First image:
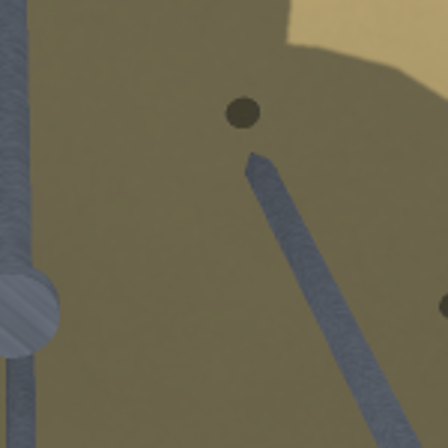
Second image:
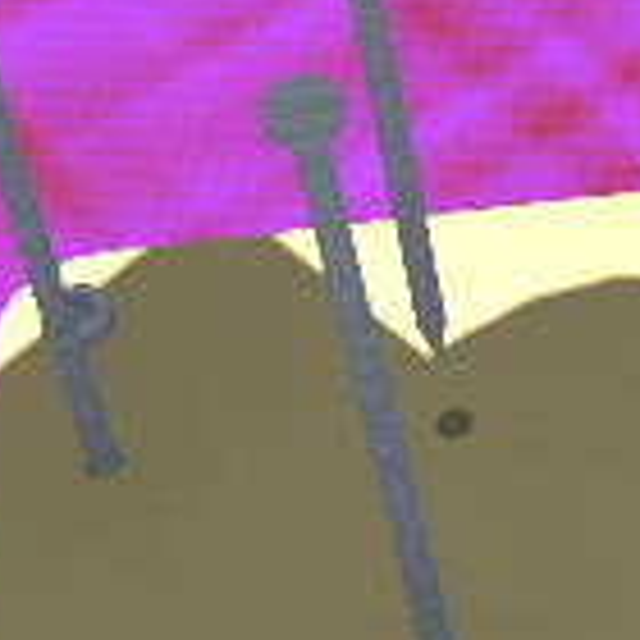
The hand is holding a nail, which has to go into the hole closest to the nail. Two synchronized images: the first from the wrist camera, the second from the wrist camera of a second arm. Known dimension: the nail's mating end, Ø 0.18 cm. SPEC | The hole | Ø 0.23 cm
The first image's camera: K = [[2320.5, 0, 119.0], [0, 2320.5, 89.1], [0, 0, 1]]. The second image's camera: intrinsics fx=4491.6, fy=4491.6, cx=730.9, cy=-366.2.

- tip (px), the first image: [251, 154]
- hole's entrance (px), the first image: [243, 113]
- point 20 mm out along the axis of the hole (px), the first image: [275, 263]
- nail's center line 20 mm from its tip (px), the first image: [319, 288]
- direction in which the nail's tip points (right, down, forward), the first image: [-0.13, -0.34, 0.93]
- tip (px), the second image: [438, 358]
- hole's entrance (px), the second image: [454, 423]
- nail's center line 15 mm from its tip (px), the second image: [399, 162]
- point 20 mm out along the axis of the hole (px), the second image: [401, 198]
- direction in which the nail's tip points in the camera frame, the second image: [0.11, 0.82, 0.56]
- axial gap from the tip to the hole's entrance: 6.0 mm
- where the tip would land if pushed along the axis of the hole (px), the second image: [454, 423]
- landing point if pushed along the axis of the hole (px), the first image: [242, 113]

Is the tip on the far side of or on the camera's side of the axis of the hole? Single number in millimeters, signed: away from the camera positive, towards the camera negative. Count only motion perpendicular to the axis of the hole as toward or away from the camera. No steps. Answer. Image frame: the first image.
0.0

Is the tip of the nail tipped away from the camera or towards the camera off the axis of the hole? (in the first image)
away

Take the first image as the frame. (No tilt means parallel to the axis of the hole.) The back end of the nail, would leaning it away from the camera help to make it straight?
Yes

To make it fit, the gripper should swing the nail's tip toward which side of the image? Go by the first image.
Right

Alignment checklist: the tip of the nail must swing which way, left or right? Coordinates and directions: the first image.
right
